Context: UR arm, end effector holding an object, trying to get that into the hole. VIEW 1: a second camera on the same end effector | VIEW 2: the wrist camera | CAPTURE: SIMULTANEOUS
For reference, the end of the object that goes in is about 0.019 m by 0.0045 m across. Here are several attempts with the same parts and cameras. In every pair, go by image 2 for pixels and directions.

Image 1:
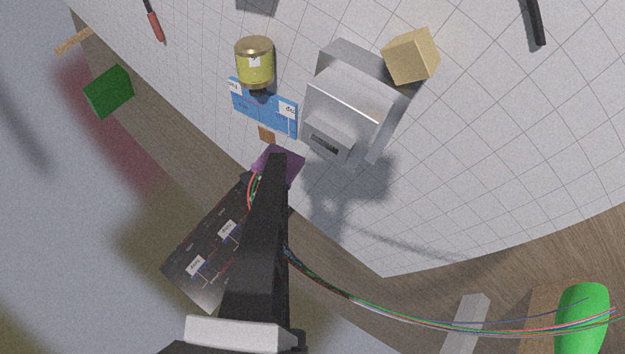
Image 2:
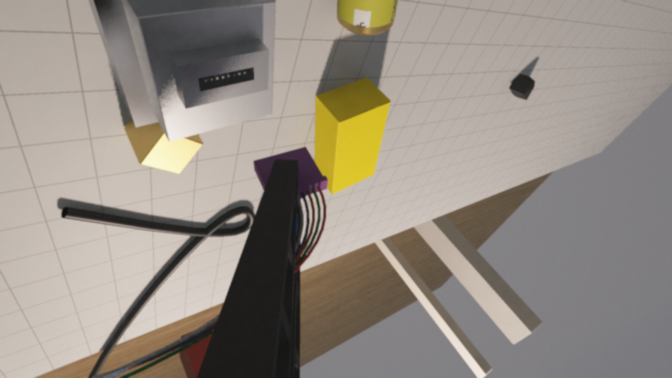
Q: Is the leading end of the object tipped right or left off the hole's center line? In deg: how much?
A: Right, 5.8 degrees
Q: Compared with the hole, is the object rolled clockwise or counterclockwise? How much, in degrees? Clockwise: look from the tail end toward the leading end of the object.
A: Counterclockwise, 3.5 degrees
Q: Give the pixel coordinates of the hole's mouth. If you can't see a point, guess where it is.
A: (227, 79)

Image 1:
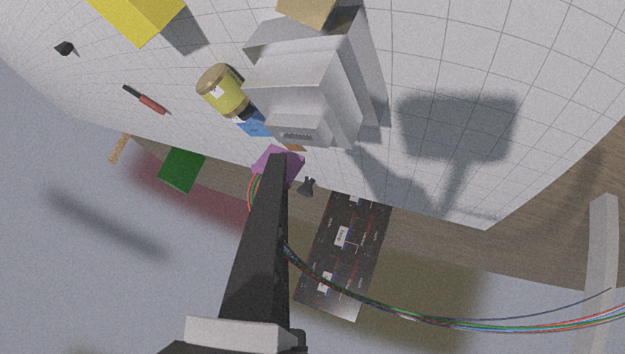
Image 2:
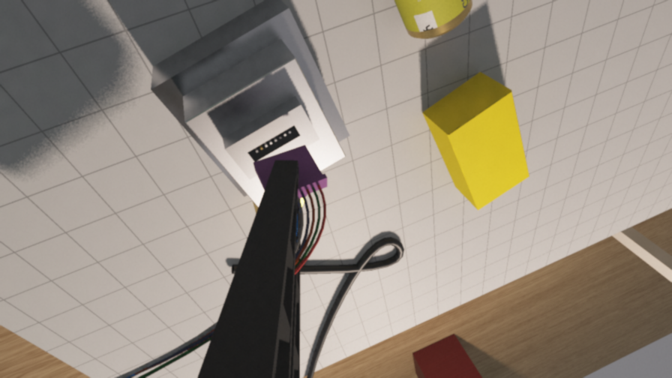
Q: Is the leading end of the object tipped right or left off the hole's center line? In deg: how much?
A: Left, 3.7 degrees
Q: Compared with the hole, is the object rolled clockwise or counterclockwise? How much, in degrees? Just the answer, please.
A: Clockwise, 18.3 degrees
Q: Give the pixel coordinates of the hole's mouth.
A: (274, 144)

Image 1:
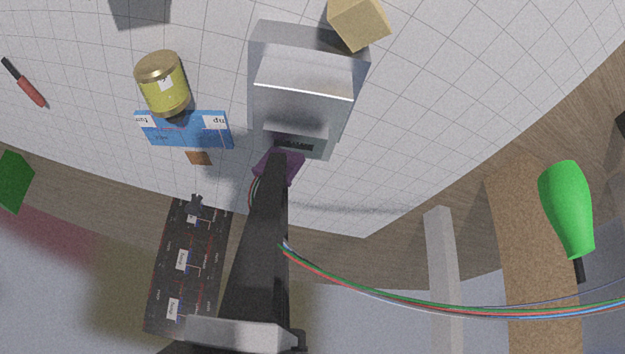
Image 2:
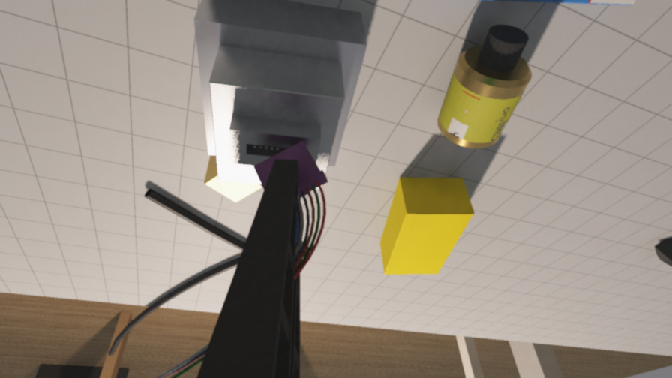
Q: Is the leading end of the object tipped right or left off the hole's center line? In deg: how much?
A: Left, 23.6 degrees
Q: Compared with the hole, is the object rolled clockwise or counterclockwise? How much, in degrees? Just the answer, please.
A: Counterclockwise, 23.1 degrees
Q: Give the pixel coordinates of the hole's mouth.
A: (274, 151)

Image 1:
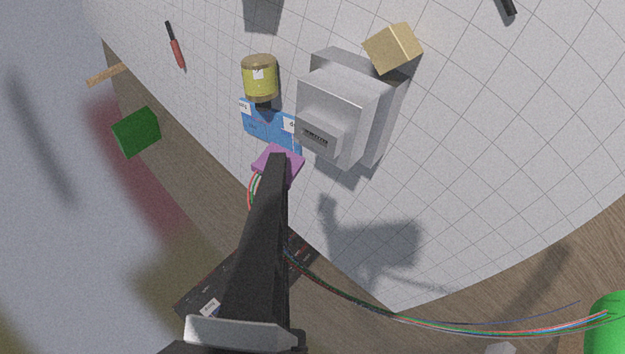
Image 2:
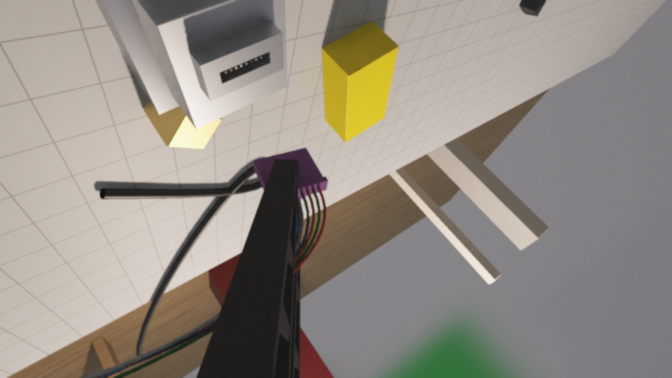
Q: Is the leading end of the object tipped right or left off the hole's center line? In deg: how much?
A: Right, 7.5 degrees
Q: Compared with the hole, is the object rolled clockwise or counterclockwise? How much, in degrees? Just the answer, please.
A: Clockwise, 7.3 degrees
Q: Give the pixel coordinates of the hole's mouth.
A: (246, 67)
